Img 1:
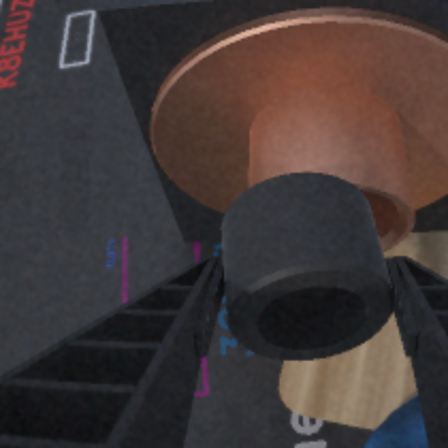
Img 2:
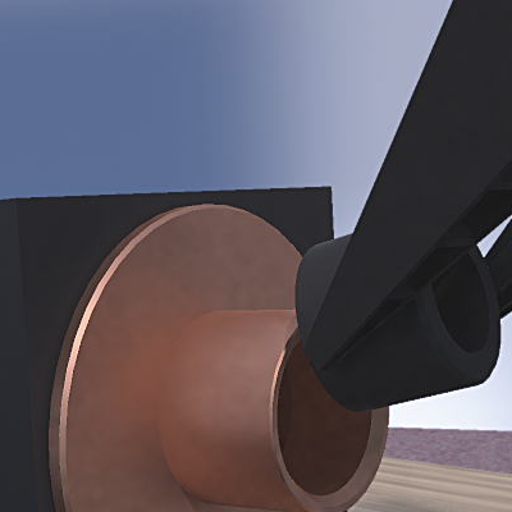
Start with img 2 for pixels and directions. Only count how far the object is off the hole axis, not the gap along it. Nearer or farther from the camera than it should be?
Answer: nearer
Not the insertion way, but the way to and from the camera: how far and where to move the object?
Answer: 10.3 mm farther from the camera
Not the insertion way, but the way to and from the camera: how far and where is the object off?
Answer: 10.3 mm too close to the camera
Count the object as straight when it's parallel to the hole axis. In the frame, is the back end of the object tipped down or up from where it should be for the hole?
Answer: up
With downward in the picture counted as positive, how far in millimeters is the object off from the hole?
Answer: -16.3 mm
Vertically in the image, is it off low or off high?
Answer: High
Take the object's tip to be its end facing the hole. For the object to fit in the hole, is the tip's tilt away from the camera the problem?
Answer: No
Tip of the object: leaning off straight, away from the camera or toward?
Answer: Toward
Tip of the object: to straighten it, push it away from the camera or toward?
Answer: Away
